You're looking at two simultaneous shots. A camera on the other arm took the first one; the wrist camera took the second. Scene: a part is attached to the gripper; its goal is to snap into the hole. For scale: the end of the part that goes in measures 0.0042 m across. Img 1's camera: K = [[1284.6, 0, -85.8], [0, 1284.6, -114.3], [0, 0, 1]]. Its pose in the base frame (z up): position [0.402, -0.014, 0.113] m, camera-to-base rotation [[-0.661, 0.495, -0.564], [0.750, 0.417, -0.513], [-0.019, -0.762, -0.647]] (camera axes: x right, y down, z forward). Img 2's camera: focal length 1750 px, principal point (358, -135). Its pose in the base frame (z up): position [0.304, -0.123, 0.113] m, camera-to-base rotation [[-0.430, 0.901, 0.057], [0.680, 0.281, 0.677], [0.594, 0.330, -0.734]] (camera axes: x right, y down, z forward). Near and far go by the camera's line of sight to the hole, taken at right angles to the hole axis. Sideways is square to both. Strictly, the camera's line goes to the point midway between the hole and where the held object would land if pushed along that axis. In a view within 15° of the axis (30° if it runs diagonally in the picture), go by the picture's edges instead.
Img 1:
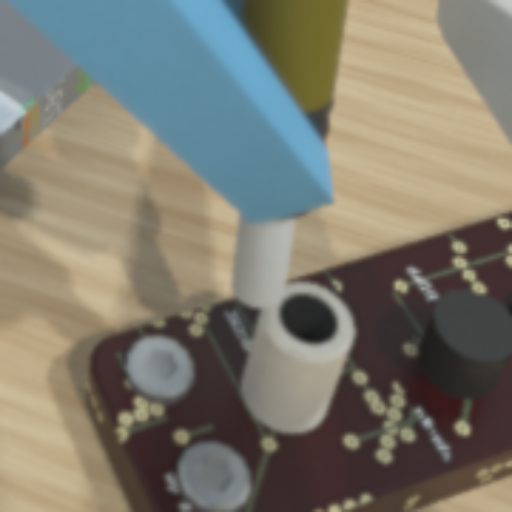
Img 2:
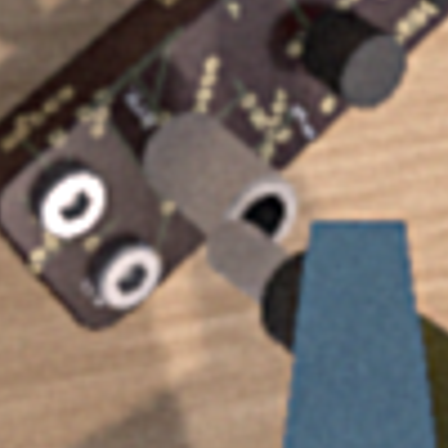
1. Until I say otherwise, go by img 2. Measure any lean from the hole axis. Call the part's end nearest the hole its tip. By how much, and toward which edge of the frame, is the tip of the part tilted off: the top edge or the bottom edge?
4.3° toward the bottom edge

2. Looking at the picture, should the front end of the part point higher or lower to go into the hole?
higher
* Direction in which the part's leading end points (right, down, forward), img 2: [-0.54, -0.16, 0.82]
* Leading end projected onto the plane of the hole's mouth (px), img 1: (253, 303)

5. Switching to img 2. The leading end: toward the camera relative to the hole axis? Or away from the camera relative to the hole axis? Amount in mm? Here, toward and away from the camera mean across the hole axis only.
Toward, 3 mm

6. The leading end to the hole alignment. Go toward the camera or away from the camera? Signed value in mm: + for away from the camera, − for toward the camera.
3
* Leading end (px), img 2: (228, 245)
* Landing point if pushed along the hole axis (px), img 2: (213, 232)
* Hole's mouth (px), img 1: (308, 318)
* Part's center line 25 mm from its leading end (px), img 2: (420, 379)
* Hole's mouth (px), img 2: (261, 220)
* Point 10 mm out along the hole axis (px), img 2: (337, 285)

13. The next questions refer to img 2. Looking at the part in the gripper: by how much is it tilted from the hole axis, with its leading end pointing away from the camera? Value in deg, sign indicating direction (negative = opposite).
10.6
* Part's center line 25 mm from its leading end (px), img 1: (290, 35)
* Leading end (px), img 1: (257, 288)
